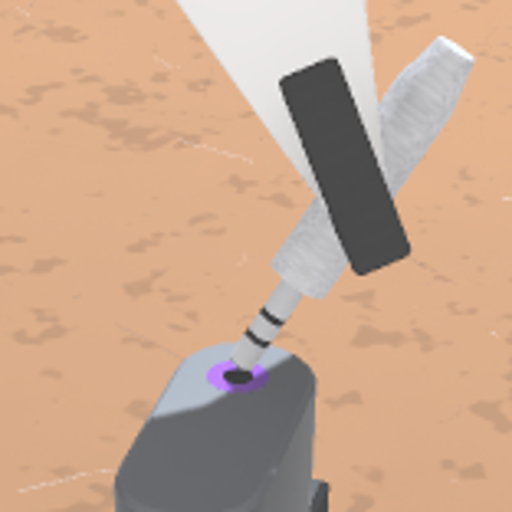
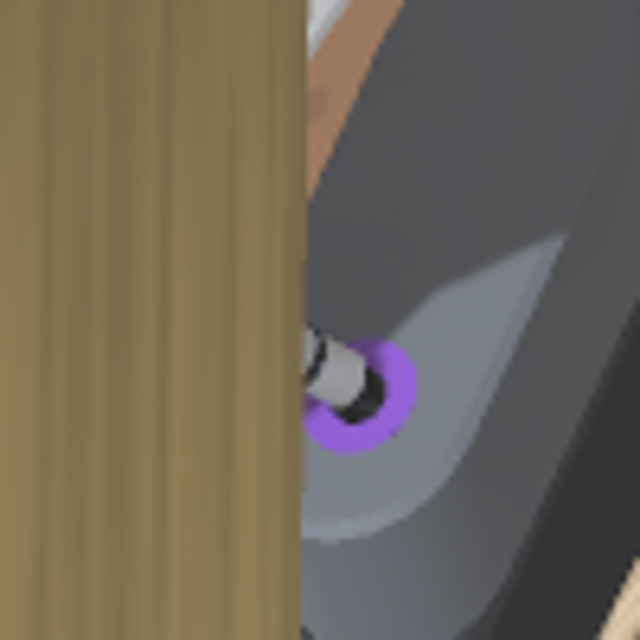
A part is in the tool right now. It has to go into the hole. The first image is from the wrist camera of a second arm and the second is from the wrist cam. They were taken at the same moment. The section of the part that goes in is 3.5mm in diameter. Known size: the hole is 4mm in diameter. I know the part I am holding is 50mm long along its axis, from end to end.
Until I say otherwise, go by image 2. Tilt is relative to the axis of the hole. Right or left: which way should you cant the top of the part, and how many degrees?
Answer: Right, 31 degrees

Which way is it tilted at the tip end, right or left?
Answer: right

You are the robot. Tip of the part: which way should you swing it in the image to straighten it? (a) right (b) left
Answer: b
